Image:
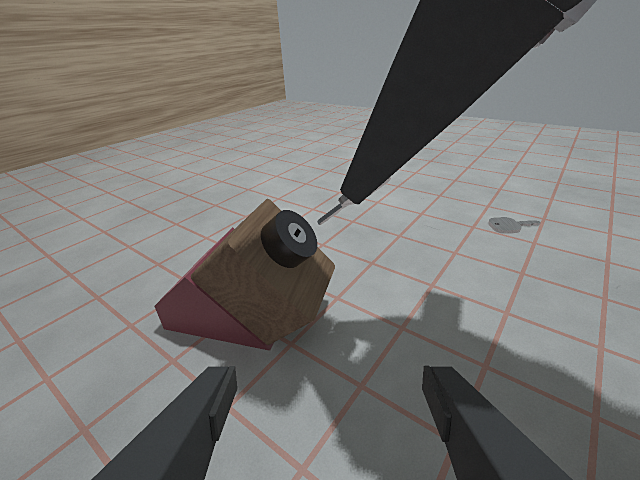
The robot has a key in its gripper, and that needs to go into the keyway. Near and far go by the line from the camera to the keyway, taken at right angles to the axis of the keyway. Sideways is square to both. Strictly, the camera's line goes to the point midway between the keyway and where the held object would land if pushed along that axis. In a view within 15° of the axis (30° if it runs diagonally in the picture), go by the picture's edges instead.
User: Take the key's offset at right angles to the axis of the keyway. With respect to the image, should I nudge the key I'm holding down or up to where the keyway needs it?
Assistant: up

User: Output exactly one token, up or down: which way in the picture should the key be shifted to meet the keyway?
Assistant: up

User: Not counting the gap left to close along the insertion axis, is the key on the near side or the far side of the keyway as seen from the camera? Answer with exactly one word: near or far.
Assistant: near
